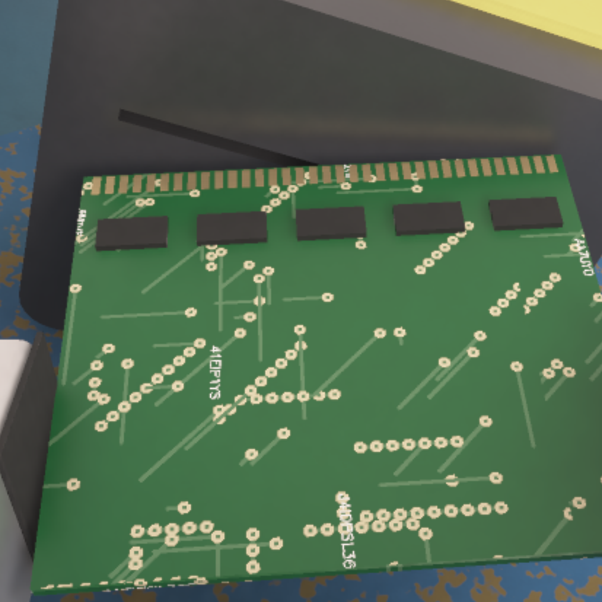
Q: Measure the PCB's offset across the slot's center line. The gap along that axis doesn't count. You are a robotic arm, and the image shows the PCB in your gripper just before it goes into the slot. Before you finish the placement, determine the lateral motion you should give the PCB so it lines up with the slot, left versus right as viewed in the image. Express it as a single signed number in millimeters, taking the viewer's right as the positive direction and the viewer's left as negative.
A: +4 mm
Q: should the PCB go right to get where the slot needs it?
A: yes
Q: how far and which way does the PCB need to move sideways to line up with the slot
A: 4 mm right
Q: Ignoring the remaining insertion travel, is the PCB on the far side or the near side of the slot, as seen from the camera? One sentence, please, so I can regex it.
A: It is on the near side.
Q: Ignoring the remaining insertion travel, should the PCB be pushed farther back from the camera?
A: Yes.
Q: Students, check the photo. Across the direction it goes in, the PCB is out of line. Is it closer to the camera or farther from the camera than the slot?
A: Closer
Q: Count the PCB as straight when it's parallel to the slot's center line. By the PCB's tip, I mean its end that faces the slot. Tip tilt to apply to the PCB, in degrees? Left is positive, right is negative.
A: -5°
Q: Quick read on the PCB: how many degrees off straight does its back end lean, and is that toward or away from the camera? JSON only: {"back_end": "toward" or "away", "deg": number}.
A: {"back_end": "away", "deg": 10}
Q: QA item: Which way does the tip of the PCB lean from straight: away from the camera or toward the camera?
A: The tip leans 10° toward the camera.
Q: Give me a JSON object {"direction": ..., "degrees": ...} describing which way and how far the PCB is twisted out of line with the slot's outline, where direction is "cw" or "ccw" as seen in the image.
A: {"direction": "ccw", "degrees": 18}
